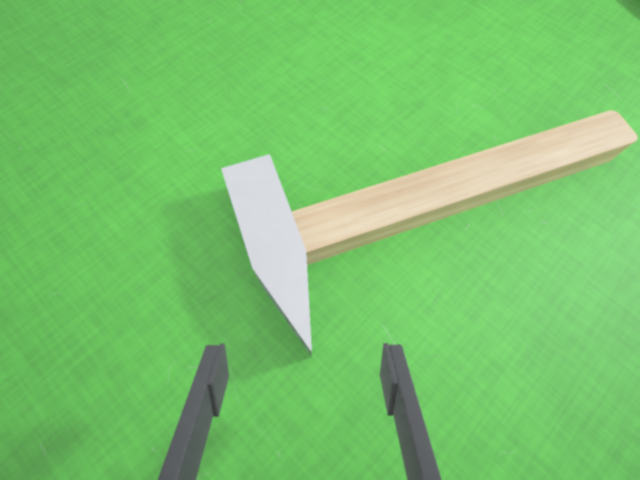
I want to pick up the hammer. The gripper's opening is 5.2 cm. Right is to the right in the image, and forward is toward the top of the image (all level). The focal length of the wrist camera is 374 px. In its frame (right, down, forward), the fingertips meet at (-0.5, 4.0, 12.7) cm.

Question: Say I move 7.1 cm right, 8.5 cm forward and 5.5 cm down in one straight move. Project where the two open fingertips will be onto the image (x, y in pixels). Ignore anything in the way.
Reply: (388, 209) and (479, 209)

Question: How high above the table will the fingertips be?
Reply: -0.8 cm

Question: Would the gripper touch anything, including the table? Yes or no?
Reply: Yes
